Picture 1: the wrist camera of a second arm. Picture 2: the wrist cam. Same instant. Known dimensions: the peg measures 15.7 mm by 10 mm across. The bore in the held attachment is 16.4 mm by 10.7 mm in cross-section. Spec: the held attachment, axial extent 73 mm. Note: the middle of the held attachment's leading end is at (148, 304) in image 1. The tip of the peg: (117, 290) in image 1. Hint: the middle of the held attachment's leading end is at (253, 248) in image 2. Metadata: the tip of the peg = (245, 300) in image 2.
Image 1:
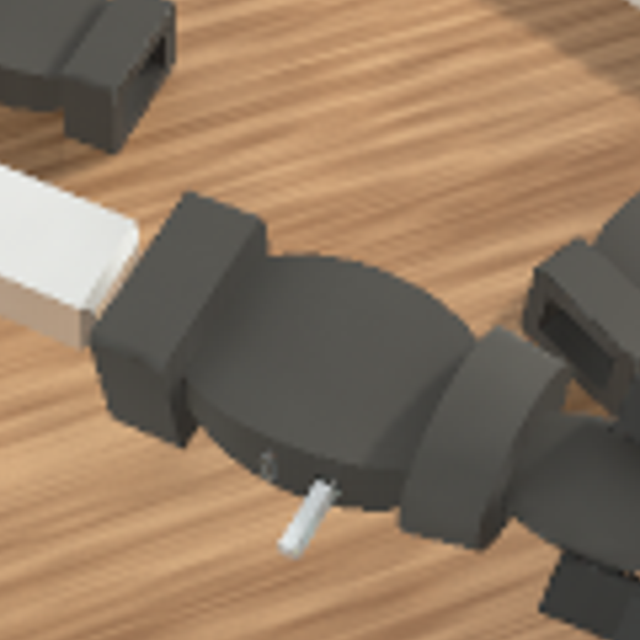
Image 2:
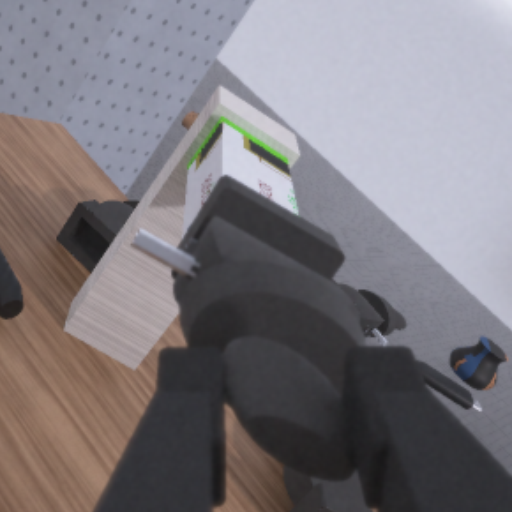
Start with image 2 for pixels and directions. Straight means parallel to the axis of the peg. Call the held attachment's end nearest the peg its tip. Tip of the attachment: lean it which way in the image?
Right
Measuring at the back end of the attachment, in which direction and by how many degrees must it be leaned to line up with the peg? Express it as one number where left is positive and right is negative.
+2°
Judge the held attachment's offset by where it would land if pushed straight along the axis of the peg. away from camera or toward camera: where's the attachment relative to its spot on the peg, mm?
toward camera, 15.8 mm
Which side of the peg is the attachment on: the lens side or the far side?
the lens side
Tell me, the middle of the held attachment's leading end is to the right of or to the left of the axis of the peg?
Right
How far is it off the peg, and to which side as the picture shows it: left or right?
2.2 mm to the right
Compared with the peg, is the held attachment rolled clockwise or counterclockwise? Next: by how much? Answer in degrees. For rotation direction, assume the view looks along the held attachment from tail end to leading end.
3° counterclockwise
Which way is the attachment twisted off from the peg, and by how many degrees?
Counterclockwise, 3°
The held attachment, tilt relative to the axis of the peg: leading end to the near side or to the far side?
Far side
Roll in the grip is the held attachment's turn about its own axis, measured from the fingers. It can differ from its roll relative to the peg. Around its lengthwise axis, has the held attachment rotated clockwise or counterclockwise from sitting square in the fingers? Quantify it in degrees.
31° clockwise
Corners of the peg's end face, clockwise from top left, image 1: (139, 239), (139, 270), (95, 340), (95, 311)
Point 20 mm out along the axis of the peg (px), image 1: (254, 349)
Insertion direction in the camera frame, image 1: [-0.88, -0.39, 0.27]
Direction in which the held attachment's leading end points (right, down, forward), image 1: [-0.84, -0.35, 0.41]
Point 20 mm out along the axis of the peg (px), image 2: (248, 353)
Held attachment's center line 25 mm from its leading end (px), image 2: (263, 294)
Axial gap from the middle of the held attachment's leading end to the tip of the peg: 8.7 mm
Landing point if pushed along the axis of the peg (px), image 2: (251, 229)
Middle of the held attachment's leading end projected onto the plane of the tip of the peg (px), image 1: (86, 278)
